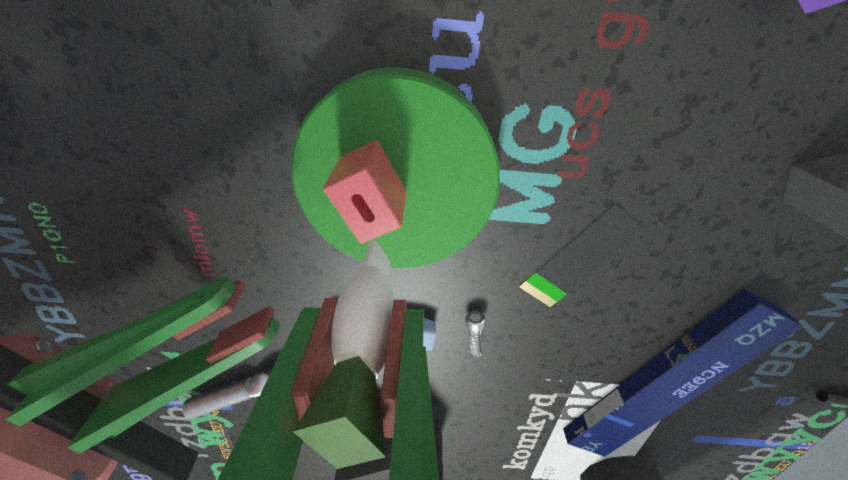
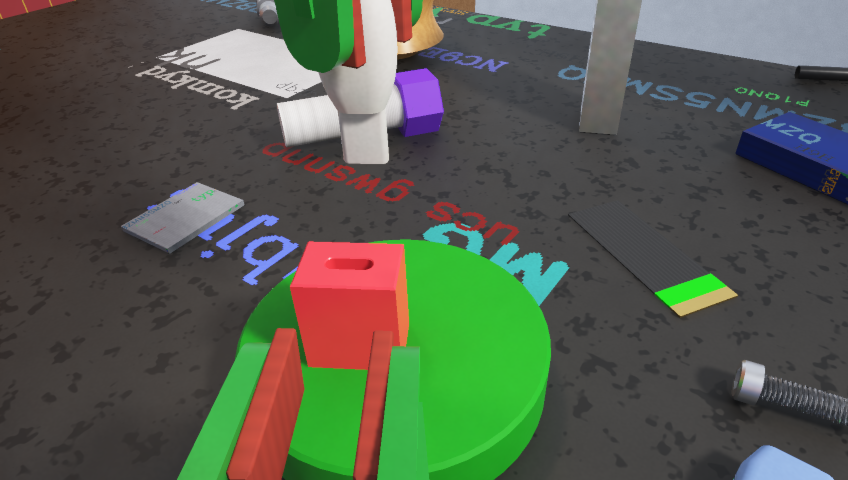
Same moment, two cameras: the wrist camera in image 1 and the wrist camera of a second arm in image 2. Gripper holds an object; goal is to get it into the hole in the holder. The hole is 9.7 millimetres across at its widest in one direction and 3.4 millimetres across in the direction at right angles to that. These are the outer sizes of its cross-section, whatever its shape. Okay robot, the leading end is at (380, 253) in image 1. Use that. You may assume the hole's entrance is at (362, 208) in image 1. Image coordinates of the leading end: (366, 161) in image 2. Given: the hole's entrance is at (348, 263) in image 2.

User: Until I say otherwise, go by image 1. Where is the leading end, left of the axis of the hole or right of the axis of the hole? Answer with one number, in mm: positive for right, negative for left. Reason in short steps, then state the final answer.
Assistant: Leading end at (380, 253), hole at (362, 208)
Gap along the axis ≈ 20.0 mm
Pushed straight in, it lands at (388, 213)
Its miss has a component of 25.8 px right
Scale that way ≈ 3.54 px/mm
Offset = 25.8 / 3.54 = 7.3 mm
Final answer: 7.3

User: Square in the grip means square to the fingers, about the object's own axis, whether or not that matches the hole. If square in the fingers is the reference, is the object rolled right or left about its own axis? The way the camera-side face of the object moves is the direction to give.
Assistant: Left

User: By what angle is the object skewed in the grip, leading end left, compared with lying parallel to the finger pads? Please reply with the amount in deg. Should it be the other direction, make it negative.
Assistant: 0

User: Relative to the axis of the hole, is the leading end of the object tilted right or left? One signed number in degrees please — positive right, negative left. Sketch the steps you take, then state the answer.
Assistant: Leading end at (380, 253)
30 mm back along its center line: (359, 351)
If it were straight, that would be at (359, 351)
The difference has a component of 0.4 px right
At about 5.72 px/mm, that's 0.4 / 5.72 = 0.1 mm
Its rear end leans asin(0.1 / 30) = 0° that way
Final answer: 0

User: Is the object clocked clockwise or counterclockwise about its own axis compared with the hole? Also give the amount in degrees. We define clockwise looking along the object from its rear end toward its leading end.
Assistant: 0°
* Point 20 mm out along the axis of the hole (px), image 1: (349, 248)
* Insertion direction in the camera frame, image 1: [0.02, -0.54, 0.84]
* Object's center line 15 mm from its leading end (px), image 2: (358, 83)
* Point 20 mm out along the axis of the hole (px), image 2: (336, 176)
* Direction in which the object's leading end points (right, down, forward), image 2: [0.03, 0.80, 0.60]
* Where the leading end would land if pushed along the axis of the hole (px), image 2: (375, 245)

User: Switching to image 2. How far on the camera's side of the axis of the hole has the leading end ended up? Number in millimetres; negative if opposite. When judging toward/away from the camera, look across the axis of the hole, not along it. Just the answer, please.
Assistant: -4.6

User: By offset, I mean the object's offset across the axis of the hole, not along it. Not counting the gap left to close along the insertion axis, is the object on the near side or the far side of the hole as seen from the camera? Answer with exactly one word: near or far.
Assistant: far
